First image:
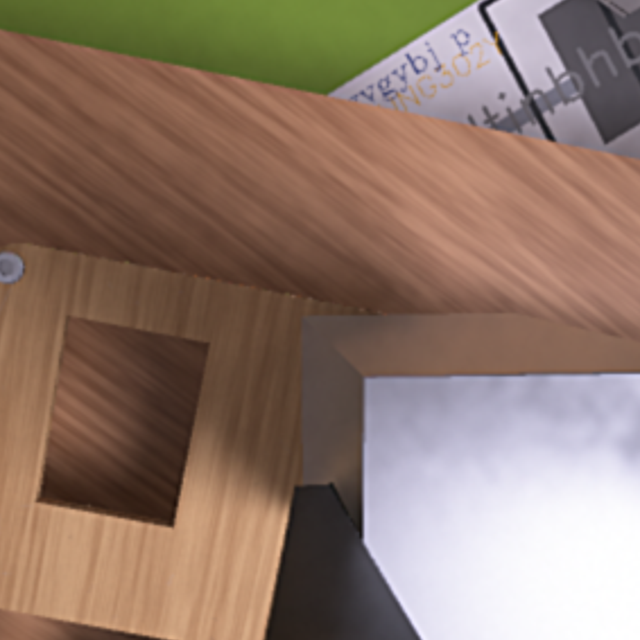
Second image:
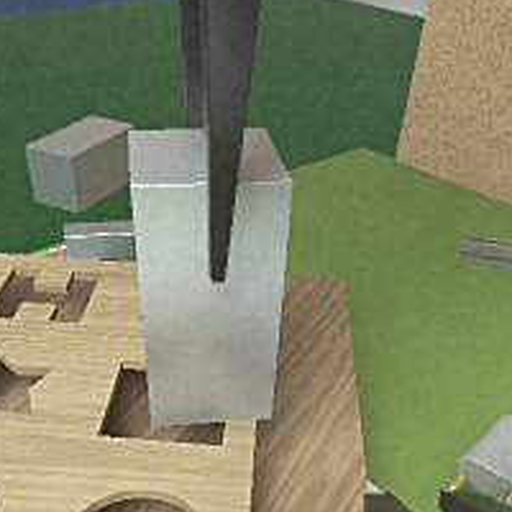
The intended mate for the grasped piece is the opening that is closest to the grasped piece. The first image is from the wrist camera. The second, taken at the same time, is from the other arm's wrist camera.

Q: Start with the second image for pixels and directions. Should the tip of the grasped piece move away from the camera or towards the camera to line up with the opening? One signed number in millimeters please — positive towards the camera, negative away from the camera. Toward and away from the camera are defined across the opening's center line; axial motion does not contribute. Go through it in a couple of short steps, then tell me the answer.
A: The second image: tip at (205, 385), opening at (168, 400)
The first image: tip at (405, 417), opening at (431, 483)
Let g be the gap along the axis, d the offset away from the second image's camera, and s the offset to the right in the second image
s ≈ 14.1 mm
In the second image it looks 5.1 mm out along the axis: 0.76 g + 0.65 d - 0.03 s = 5.1
In the first image it looks -13.5 mm out along the axis: 0.33 g - 0.68 d - 0.66 s = -13.5
Solving: g = 1.4 mm, d = 6.9 mm
Answer: 6.9
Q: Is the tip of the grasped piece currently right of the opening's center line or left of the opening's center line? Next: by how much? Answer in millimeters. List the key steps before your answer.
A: Tip at (205, 385), opening at (168, 400)
Gap along the axis ≈ 1.3 mm
Pushed straight in, it lands at (205, 388)
Its miss has a component of 37.0 px right
Scale that way ≈ 2.62 px/mm
Offset = 37.0 / 2.62 = 14.1 mm
Answer: right, 14.1 mm
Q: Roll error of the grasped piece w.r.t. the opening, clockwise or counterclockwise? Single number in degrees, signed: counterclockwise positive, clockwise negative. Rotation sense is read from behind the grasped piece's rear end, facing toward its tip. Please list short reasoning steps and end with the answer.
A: Across its tip, its midline runs from (149, 389) to (261, 381)
Matched to the opening, that would run from (149, 381) to (261, 389)
So it's rolled about 12° counterclockwise
Answer: 12
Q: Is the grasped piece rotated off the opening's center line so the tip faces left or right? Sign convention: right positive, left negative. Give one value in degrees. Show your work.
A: Tip at (205, 385)
50 mm back along its center line: (205, 267)
If it were straight, that would be at (206, 268)
The difference has a component of 1.8 px left
At about 3.02 px/mm, that's 1.8 / 3.02 = 0.6 mm
Its rear end leans asin(0.6 / 50) = 1° that way, so its tip points right
Answer: 1
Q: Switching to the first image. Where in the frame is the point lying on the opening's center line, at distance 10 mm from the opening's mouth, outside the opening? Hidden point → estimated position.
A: (442, 495)
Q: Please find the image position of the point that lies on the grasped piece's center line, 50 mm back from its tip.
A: (468, 478)
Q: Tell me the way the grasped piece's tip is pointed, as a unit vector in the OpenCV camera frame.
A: [0.01, -0.17, 0.99]
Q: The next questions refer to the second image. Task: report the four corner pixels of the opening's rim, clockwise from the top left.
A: (122, 360), (231, 368), (222, 446), (97, 436)
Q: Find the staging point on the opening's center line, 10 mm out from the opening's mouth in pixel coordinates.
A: (168, 379)
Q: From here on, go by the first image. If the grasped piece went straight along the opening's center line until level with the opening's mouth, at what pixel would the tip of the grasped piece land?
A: (404, 416)
